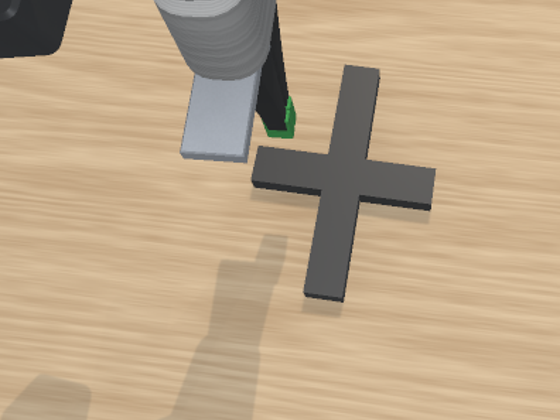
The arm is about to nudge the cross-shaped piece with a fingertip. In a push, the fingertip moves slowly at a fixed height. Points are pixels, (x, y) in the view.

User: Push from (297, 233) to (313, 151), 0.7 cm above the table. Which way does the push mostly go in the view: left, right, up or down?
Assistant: up

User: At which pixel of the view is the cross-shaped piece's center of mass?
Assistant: (344, 178)

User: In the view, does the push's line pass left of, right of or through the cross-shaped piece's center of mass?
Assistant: Left of it

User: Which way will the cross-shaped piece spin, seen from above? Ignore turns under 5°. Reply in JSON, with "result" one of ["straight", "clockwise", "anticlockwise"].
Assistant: {"result": "clockwise"}
